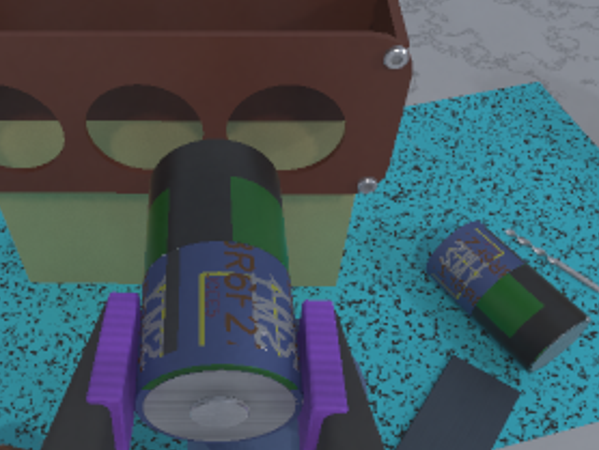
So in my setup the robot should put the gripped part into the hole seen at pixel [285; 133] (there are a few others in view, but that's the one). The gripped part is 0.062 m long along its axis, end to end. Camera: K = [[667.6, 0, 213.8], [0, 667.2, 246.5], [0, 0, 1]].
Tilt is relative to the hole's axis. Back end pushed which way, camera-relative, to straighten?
Away from the camera.
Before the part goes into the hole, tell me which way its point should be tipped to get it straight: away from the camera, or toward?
Toward
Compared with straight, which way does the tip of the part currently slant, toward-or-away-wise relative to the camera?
Away from the camera
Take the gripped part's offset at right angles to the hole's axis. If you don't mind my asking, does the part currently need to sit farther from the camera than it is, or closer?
farther
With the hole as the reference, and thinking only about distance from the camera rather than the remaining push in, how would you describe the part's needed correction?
Further from the camera
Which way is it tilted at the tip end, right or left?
left
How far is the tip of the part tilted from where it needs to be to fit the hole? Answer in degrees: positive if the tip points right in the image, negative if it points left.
-2.7°
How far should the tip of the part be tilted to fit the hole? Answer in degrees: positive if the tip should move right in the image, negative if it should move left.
+2.7°
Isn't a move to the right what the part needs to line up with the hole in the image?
Yes
